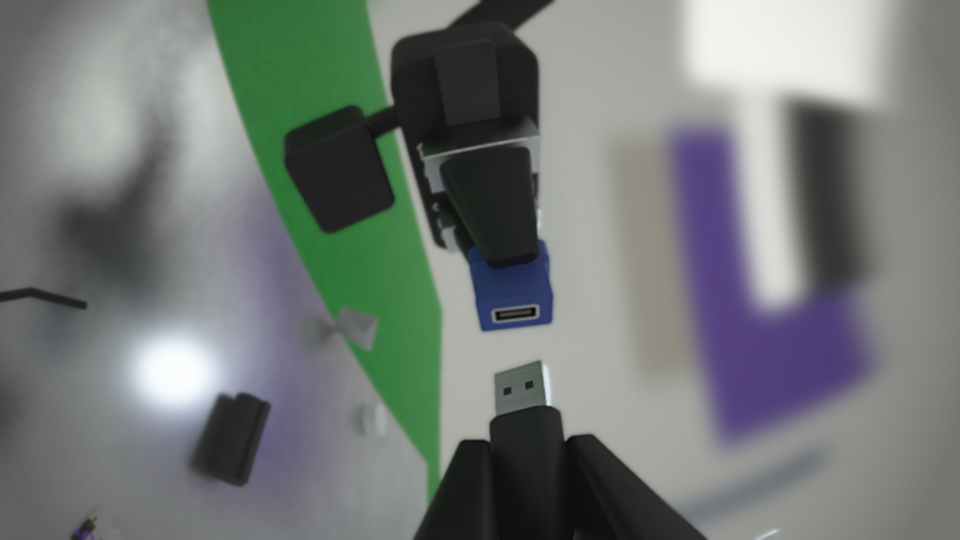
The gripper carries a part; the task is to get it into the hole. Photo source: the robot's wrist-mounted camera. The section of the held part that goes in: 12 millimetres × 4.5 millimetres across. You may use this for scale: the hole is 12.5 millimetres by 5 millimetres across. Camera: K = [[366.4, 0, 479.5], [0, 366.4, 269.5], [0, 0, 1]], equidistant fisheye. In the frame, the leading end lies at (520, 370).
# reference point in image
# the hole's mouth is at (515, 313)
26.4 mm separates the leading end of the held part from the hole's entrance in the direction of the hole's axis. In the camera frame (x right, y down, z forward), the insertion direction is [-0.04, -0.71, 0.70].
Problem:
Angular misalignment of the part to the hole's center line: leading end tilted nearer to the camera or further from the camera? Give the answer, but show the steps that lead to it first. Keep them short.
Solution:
If it were straight, the part would be seen about 62° from end-on
It's seen about 60° from end-on
Its tail end leans 62 - 60 = 2° nearer to the camera, so its leading end points further from the camera
So: further
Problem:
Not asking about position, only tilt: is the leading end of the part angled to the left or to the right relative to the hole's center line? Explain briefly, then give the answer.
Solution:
Leading end at (520, 370)
30 mm back along its center line: (530, 497)
If it were straight, that would be at (534, 498)
The difference has a component of 4.1 px to the left
At about 5.13 px/mm, that's 4.1 / 5.13 = 0.8 mm
Its tail end leans asin(0.8 / 30) = 2° that way, so its leading end points to the right
So: right
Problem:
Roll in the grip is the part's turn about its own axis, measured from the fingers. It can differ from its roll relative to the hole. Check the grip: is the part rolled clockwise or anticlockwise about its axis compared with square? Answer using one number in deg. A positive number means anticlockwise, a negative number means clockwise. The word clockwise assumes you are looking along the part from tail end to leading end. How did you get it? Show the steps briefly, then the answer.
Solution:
Across its leading end, its midline runs from (497, 377) to (544, 363)
Square in the fingers, that would run from (494, 370) to (545, 369)
So it's rolled about 30° anticlockwise
So: 30
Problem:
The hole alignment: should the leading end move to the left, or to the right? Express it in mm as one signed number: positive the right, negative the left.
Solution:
0.6
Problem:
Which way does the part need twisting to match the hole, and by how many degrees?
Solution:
Clockwise, 23°
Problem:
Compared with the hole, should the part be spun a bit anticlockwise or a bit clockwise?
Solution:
clockwise
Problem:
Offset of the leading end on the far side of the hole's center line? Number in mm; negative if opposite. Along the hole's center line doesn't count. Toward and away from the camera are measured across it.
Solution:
-12.9
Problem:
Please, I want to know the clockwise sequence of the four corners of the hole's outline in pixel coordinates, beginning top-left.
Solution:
(494, 311), (536, 306), (536, 316), (496, 321)
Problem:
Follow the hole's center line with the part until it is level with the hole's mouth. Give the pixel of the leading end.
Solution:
(509, 286)
